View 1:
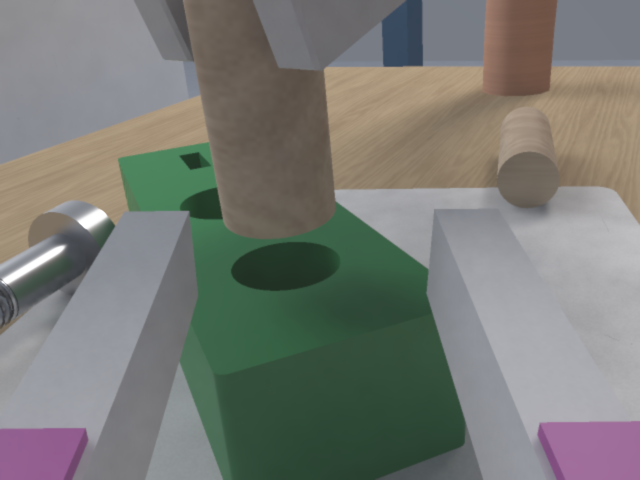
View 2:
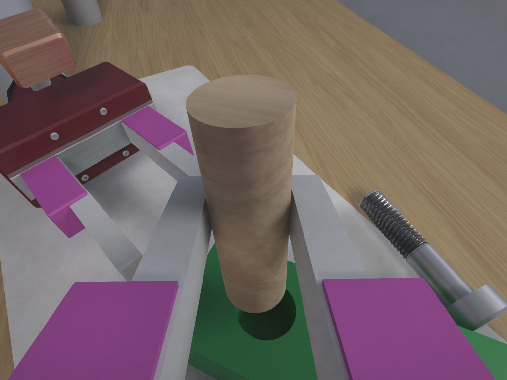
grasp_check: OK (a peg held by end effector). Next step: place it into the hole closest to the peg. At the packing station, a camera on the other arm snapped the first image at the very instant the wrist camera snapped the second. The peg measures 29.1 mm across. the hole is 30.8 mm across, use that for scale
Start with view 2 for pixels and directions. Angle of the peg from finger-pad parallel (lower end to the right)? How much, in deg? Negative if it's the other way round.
2.7

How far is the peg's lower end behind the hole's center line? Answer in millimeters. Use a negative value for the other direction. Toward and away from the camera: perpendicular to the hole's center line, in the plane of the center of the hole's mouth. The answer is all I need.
4.5

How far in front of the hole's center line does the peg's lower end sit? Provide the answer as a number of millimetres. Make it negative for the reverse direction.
-4.5

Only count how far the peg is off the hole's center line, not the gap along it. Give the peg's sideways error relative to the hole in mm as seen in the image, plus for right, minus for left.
-5.8 mm

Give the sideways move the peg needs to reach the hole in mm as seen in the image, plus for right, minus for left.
+5.8 mm

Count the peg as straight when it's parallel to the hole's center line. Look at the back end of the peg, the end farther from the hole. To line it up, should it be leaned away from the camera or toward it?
Toward it

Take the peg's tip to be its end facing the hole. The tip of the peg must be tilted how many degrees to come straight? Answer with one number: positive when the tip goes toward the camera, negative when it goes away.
-3.8°
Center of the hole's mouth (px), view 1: [285, 264]
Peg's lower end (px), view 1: [279, 211]
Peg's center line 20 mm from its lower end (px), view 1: [269, 137]
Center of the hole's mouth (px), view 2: [265, 308]
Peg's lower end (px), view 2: [255, 283]
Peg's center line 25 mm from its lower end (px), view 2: [253, 253]
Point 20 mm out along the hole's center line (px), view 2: [267, 292]
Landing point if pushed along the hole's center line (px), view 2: [255, 299]
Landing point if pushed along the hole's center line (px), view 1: [286, 276]

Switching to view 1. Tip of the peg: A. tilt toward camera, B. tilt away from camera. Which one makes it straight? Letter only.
A

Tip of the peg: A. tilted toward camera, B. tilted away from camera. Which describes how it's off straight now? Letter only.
B
